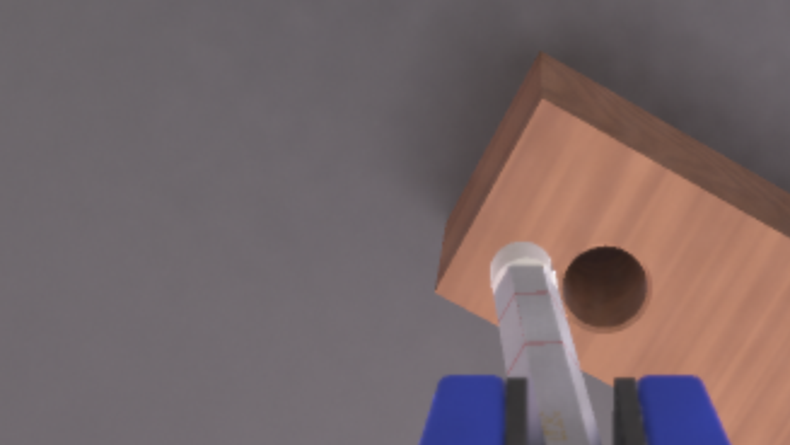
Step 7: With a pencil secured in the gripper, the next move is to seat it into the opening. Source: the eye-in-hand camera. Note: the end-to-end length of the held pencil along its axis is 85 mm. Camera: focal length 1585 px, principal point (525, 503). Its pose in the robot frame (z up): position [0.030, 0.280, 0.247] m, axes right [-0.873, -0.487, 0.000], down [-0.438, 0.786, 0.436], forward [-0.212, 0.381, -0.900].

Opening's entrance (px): (605, 288)
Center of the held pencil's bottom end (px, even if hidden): (520, 269)
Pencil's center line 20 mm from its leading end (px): (533, 325)
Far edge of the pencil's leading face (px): (522, 291)
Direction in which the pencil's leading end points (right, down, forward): [-0.07, -0.44, 0.90]
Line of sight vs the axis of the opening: 18°
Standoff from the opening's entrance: 28 mm
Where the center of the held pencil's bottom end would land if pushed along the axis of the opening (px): (521, 206)
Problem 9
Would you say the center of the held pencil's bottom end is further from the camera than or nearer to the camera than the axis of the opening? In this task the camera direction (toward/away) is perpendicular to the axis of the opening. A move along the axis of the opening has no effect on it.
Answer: Nearer
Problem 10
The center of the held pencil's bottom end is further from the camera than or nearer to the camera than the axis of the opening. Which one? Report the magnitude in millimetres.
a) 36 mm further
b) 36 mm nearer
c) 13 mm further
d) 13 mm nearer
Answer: d
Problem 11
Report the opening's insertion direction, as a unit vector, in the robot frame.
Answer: [0.00, 0.00, -1.00]
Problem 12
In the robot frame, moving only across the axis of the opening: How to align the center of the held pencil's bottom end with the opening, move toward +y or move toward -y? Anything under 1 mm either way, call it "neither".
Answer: +y
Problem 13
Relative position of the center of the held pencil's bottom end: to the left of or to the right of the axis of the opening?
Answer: Left
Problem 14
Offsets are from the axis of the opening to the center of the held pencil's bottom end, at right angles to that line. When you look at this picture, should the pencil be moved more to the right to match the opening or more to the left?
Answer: right
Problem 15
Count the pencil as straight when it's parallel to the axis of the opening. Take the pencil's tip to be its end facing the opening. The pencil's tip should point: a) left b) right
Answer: b
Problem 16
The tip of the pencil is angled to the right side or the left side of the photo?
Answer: It is angled to the left side.
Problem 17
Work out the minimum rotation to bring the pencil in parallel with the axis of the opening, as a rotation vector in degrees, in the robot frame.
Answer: [-2, 4, 0]
